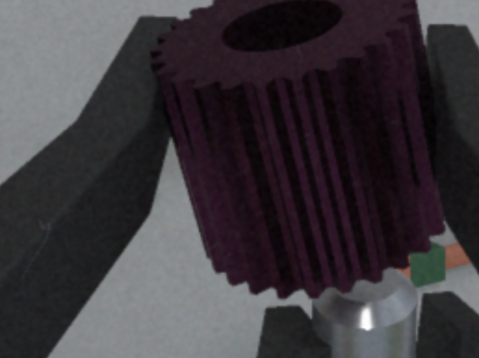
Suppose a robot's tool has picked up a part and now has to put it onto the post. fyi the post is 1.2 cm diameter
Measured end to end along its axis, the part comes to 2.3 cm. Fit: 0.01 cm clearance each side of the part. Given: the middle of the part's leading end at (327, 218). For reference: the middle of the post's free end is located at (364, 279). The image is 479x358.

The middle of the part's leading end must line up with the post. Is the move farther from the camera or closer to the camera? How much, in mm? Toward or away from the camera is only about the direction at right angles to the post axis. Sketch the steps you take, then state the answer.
Leading end at (327, 218), post at (364, 279)
Gap along the axis ≈ 9.8 mm
Pushed straight on, it lands at (327, 293)
Its miss has a component of 14.0 px closer to the camera
Scale that way ≈ 5.54 px/mm
Offset = 14.0 / 5.54 = 2.5 mm
Final answer: Farther, 2.5 mm
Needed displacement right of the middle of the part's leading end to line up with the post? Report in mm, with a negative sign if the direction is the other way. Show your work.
Leading end at (327, 218), post at (364, 279)
Gap along the axis ≈ 9.8 mm
Pushed straight on, it lands at (327, 293)
Its miss has a component of 36.6 px left
Scale that way ≈ 8.95 px/mm
Offset = 36.6 / 8.95 = 4.1 mm
Final answer: +4.1
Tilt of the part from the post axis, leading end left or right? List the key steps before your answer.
Leading end at (327, 218)
20 mm back along its center line: (288, 51)
If it were straight, that would be at (326, 48)
The difference has a component of 38.6 px left
At about 10.02 px/mm, that's 38.6 / 10.02 = 3.9 mm
Its rear end leans asin(3.9 / 20) = 11° that way, so its leading end points right
Final answer: Right
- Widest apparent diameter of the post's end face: 71 px
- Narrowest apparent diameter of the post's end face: 43 px
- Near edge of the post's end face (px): (365, 302)
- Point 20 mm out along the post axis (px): (366, 123)
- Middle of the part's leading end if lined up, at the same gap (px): (365, 205)
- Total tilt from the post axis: 11°
